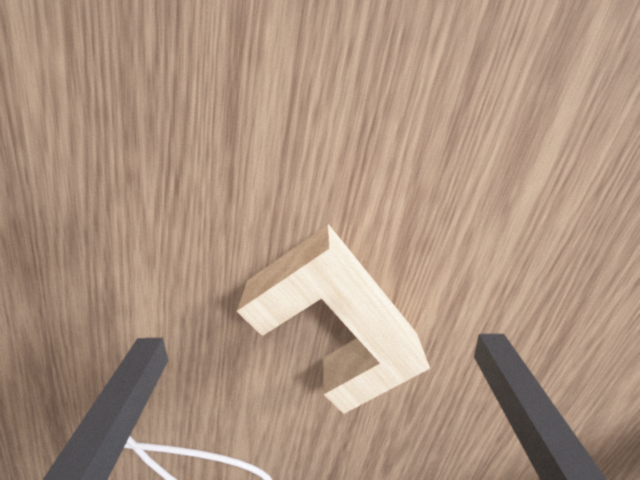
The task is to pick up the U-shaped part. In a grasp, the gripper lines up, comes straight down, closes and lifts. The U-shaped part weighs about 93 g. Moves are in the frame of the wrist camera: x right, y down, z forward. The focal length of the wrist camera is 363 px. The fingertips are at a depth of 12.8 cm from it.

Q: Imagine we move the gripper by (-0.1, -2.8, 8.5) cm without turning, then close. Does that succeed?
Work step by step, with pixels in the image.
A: Open fingertips: (225, 256) and (412, 254)
Their height above the table: 2.1 cm
Way in: clear.
The fingers overlap it by 1.3 cm from their tips.
They meet a corner or a slope.
That's too steep for friction to hold.
Answer: No.
